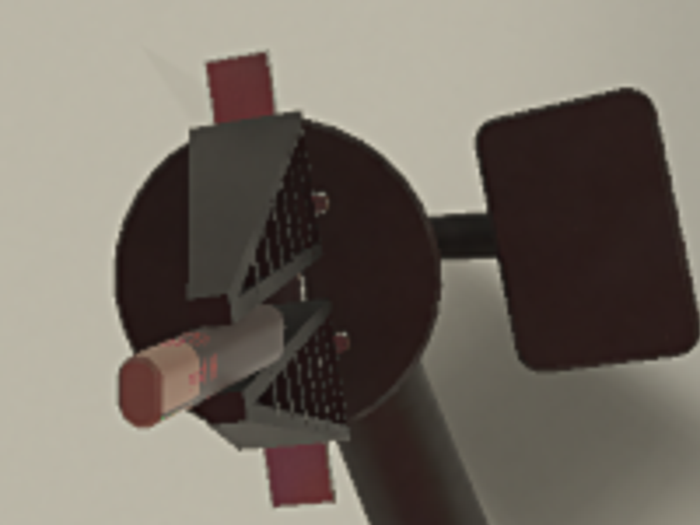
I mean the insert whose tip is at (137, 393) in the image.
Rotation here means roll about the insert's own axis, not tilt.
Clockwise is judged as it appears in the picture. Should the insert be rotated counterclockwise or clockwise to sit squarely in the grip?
counterclockwise
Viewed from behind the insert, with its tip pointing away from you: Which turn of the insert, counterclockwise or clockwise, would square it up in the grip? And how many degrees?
clockwise, 11°
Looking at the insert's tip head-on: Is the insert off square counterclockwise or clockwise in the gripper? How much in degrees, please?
clockwise, 11°
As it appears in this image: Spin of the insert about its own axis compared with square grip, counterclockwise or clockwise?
clockwise
